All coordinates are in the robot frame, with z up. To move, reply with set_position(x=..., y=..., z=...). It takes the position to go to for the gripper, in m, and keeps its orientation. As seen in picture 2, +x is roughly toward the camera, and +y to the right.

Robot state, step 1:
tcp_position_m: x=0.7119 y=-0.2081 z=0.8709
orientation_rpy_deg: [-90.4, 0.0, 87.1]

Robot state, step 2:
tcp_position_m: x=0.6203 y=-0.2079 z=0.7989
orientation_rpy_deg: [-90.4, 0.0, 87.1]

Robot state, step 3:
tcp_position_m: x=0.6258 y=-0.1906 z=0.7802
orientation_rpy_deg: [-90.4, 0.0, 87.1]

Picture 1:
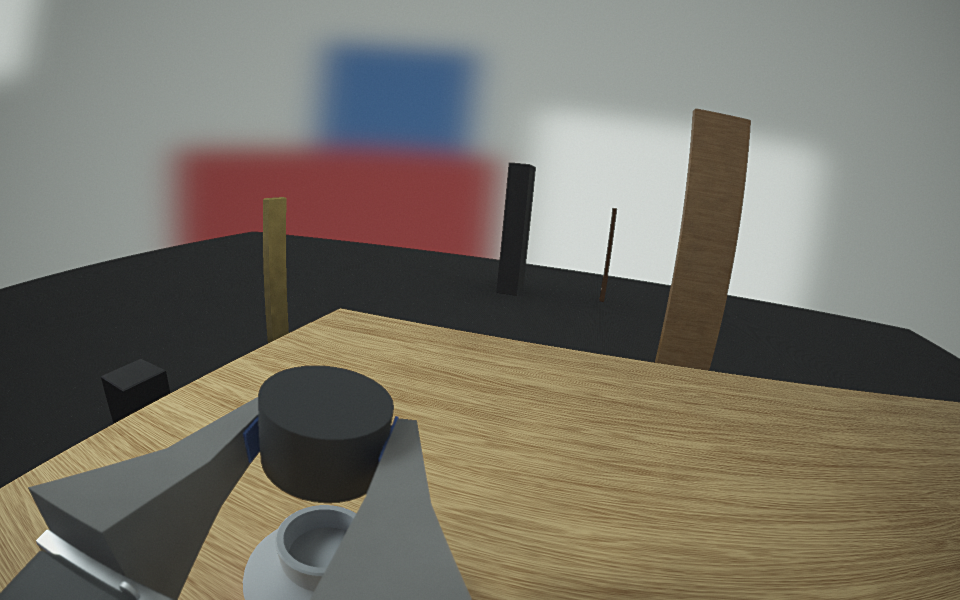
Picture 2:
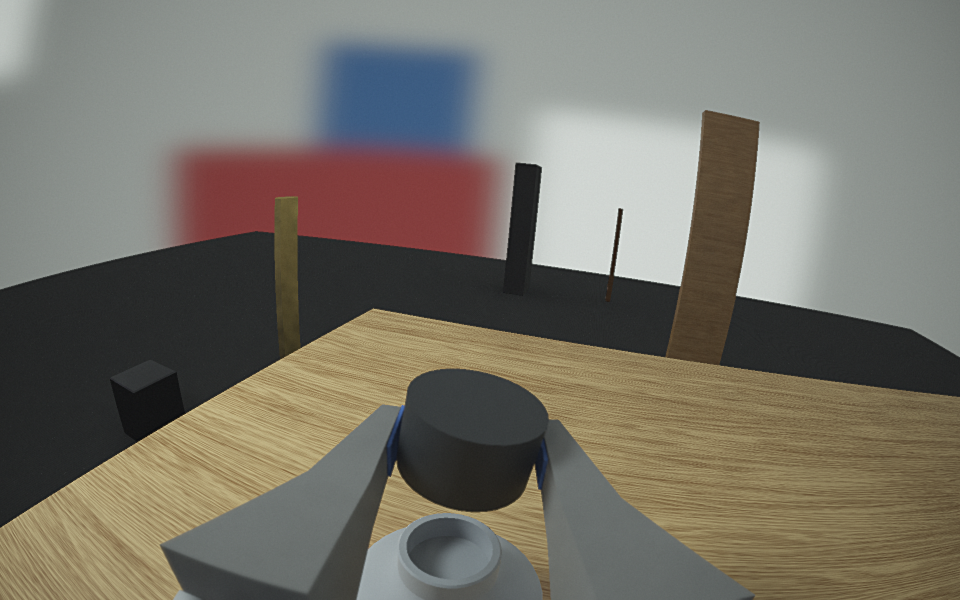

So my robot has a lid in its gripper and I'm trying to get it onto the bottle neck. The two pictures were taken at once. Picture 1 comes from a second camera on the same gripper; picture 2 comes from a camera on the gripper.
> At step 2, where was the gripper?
x=0.6203 y=-0.2079 z=0.7989

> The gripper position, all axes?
x=0.6258 y=-0.1906 z=0.7802

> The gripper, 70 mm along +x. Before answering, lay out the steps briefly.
Now at x=0.6258 y=-0.1906 z=0.7802
Move by x=0.0700 y=0.0000 z=0.0000
x: 0.6258 + 0.0700 = 0.6958
y: -0.1906 + 0.0000 = -0.1906
z: 0.7802 + 0.0000 = 0.7802
So: set_position(x=0.6958, y=-0.1906, z=0.7802)
